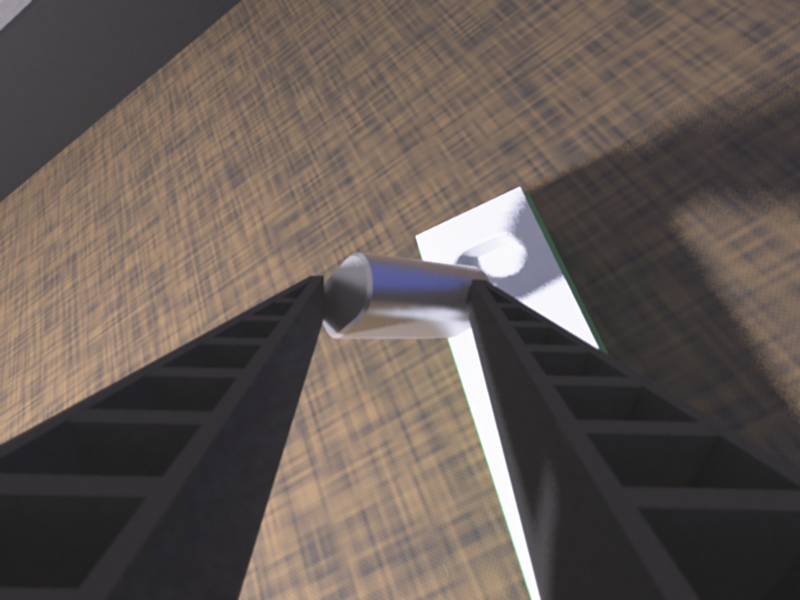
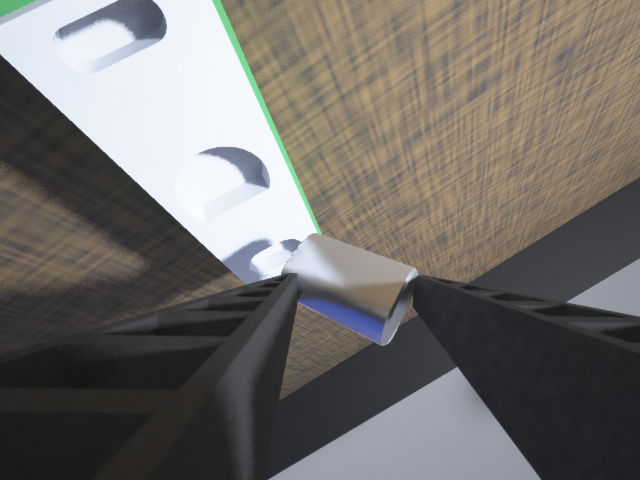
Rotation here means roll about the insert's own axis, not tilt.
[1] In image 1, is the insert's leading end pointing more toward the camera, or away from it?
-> away
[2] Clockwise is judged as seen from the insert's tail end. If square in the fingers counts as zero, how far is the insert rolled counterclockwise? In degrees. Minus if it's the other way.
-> 24
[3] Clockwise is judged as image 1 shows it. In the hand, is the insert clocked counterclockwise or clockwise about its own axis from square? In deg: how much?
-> 24° counterclockwise
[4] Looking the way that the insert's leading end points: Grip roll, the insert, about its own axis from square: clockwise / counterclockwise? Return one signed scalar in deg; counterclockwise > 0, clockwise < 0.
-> 24
